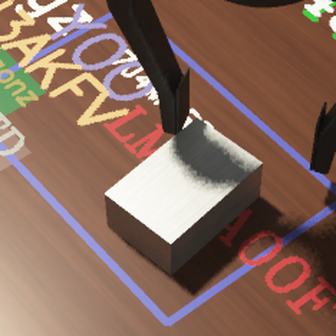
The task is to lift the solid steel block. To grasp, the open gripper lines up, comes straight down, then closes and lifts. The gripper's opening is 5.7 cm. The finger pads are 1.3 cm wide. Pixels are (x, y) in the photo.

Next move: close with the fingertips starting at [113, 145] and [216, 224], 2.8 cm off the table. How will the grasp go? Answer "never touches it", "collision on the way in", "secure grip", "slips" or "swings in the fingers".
never touches it
